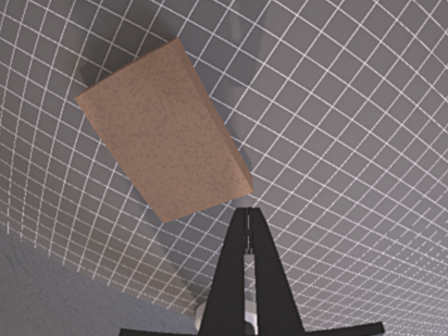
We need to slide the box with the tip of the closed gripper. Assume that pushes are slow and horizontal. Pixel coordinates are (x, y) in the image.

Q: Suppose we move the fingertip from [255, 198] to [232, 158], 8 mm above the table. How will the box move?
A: It slides, and turns counterclockwise by about 10° (seen from above).
